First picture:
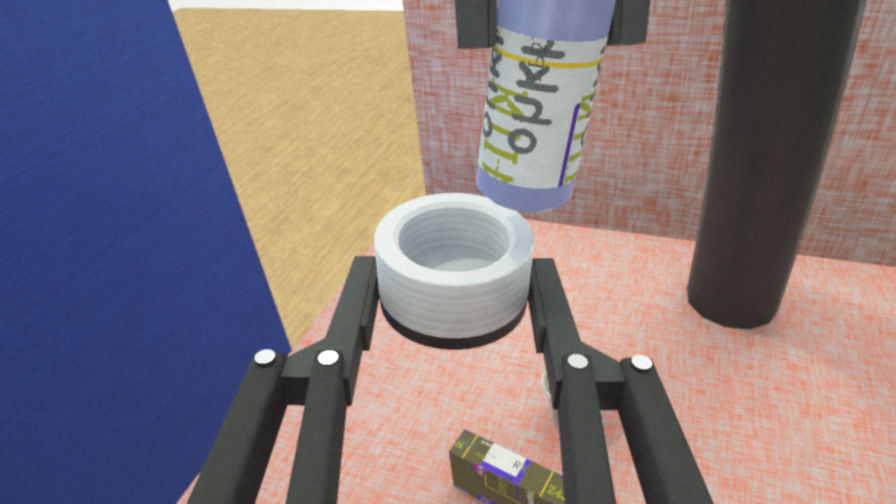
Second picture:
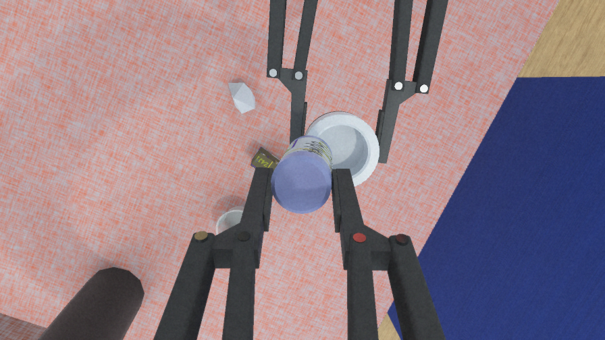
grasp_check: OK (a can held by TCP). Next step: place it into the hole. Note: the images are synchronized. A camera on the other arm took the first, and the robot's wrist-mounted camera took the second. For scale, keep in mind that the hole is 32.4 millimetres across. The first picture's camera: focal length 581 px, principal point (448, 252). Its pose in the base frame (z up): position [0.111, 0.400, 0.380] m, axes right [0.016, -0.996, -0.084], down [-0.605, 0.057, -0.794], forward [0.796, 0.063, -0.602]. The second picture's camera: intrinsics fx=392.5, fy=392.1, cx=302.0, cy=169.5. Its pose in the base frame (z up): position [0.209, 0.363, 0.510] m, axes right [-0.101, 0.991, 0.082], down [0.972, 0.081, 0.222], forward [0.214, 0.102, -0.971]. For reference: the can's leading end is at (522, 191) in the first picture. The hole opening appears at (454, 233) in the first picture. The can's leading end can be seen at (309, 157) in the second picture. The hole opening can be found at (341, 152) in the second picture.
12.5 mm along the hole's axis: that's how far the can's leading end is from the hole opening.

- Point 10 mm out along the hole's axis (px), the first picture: (454, 203)
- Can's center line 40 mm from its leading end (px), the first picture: (548, 43)
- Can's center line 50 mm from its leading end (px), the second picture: (301, 183)
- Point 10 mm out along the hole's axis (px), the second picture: (342, 155)
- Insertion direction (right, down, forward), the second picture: [0.01, -0.22, 0.98]
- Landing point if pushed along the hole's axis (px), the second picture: (309, 153)
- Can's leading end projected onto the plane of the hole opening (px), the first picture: (519, 229)
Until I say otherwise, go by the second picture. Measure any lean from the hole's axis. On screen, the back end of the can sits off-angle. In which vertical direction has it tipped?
Down
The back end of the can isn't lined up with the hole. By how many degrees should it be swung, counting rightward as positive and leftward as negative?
+4.5°
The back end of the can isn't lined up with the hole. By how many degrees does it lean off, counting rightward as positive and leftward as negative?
-4.5°
